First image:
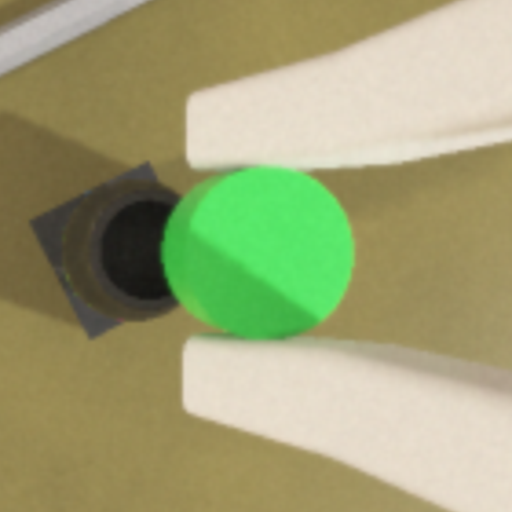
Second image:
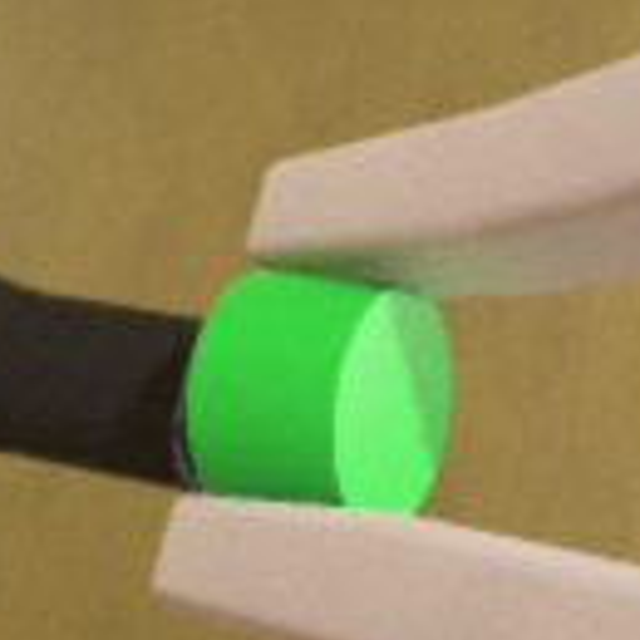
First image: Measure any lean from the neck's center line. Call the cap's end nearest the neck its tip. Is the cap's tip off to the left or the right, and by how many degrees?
The left, 6.3°
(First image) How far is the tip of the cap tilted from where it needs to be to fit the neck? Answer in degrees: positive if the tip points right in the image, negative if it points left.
-6.3°
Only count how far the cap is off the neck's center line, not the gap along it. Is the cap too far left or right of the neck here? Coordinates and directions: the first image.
right
